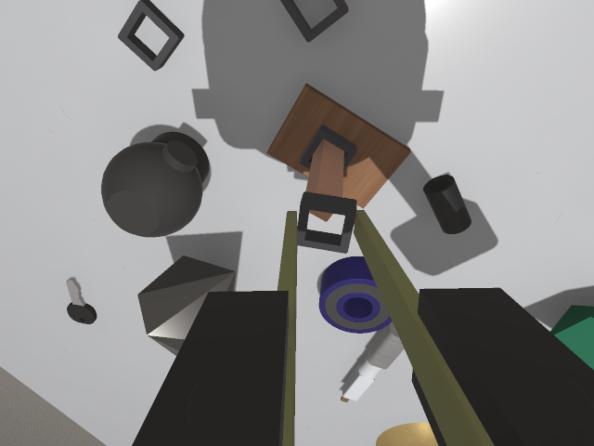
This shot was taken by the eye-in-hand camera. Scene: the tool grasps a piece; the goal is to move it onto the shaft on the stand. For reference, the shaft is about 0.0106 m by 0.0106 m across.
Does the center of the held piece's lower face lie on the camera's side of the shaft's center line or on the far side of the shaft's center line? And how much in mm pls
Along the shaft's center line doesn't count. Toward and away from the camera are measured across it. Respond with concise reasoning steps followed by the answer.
Leading end at [326, 217], shaft at [322, 205]
Gap along the axis ≈ 1.4 mm
Pushed straight on, it lands at [326, 215]
Its miss has a component of 9.3 px away from the camera
Scale that way ≈ 2.3 px/mm
Offset = 9.3 / 2.3 = 4.0 mm
Answer: 4.0 mm to the far side
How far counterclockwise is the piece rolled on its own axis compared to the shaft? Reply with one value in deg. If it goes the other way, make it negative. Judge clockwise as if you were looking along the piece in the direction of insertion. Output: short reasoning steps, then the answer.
Across its leading end, its midline runs from [300, 213] to [352, 221]
Matched to the shaft, that would run from [304, 204] to [348, 230]
So it's rolled about 25° counterclockwise
Answer: 25
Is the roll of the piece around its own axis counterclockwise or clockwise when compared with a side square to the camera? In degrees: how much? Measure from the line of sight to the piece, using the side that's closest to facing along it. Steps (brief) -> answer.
Across its leading end, its midline runs from [300, 213] to [352, 221]
Square to the camera, that would run from [300, 213] to [352, 221]
So it's rolled about 0°
Answer: 0°
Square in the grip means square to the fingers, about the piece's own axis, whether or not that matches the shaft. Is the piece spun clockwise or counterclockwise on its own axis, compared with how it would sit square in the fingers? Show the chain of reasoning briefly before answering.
Across its leading end, its midline runs from [300, 213] to [352, 221]
Square in the fingers, that would run from [300, 215] to [352, 219]
So it's rolled about 6° clockwise
Answer: clockwise
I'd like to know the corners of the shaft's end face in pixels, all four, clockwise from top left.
[317, 187], [342, 202], [326, 222], [302, 208]
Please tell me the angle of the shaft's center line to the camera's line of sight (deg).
32
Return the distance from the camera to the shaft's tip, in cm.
13.5 cm
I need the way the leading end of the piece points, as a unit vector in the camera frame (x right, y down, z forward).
[0.15, -0.55, 0.82]
